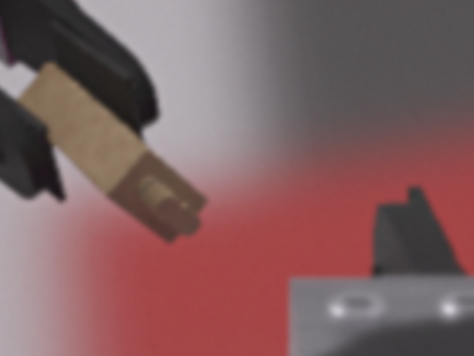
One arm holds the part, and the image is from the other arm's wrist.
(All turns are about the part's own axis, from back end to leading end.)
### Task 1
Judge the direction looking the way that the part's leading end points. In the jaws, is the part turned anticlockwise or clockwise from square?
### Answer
Clockwise
